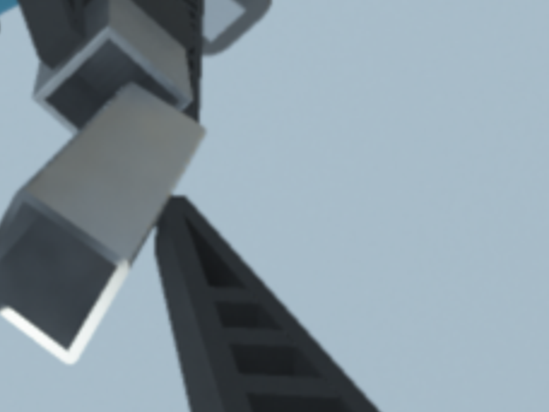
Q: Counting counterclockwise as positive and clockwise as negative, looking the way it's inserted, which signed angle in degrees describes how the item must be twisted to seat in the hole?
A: -17°

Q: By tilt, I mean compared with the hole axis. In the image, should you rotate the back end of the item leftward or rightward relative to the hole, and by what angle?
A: Rightward, 15°

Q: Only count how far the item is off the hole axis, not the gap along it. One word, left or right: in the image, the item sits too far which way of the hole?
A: right

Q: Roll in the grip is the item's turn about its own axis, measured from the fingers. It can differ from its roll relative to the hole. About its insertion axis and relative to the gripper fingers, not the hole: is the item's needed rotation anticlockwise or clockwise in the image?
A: anticlockwise

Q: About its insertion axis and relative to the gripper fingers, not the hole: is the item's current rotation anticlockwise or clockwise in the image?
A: clockwise

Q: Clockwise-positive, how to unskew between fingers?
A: -25°

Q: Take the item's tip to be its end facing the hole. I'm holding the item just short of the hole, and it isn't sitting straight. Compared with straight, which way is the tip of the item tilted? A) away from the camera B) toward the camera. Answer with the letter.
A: A

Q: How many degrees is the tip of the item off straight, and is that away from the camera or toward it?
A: 12°, away from the camera

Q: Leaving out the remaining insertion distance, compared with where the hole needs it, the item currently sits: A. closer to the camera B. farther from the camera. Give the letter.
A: B

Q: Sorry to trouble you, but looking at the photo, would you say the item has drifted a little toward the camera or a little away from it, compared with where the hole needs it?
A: away

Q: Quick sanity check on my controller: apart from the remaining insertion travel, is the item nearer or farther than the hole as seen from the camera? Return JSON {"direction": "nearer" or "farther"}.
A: {"direction": "farther"}
